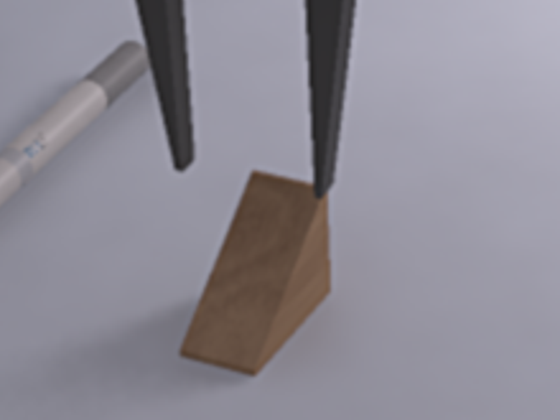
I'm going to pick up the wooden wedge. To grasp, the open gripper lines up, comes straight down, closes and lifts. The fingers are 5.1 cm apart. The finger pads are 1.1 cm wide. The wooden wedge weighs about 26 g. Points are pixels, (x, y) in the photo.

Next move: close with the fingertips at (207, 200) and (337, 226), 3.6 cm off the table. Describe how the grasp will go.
It's held firmly, and lifts cleanly.
